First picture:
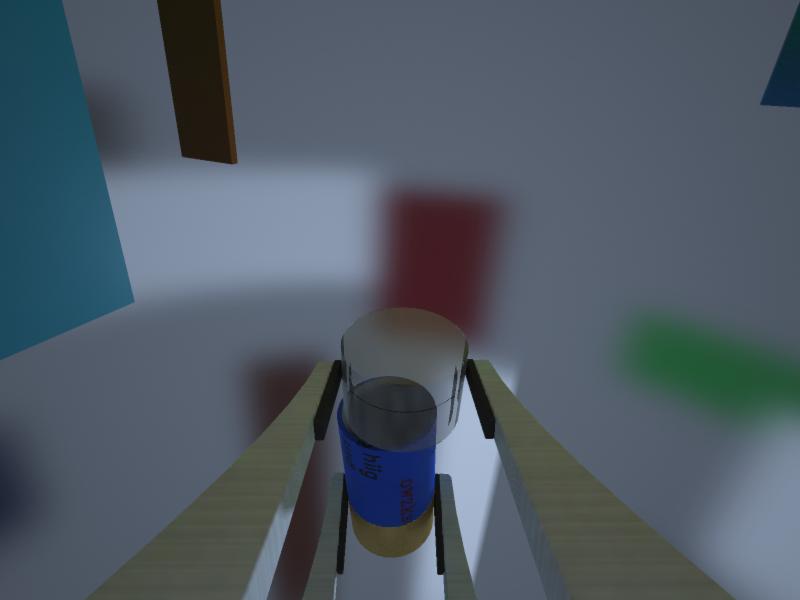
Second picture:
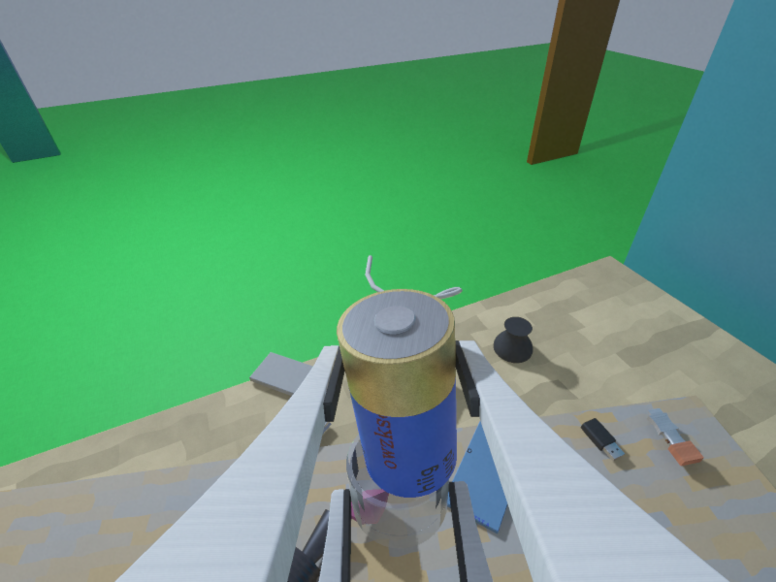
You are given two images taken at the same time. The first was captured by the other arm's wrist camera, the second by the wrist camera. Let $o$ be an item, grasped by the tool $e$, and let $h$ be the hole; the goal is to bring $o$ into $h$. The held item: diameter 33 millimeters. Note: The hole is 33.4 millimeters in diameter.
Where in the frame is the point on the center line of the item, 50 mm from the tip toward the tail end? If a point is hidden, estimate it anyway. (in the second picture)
[398, 350]
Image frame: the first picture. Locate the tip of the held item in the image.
[387, 409]
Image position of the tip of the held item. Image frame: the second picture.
[410, 453]
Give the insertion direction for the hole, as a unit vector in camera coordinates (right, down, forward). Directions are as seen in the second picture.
[0.05, 0.83, 0.56]
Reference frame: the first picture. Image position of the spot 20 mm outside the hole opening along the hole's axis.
[399, 446]
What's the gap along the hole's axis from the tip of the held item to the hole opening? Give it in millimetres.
2.1 mm
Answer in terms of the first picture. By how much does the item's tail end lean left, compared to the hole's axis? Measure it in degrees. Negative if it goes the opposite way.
-3.2
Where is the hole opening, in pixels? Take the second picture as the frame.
[397, 458]
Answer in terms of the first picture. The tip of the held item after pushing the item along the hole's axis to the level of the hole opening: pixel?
[387, 404]
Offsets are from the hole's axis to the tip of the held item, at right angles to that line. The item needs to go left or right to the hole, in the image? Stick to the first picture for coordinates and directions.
Right
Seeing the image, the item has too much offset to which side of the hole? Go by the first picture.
The left
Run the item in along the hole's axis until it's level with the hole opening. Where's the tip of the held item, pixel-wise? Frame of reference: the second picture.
[410, 457]
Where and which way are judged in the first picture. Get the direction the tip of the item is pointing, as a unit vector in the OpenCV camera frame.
[-0.02, -0.85, -0.53]
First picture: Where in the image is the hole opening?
[401, 405]
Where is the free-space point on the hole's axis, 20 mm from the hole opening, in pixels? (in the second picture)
[395, 422]
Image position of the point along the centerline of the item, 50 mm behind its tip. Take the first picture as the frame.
[391, 499]
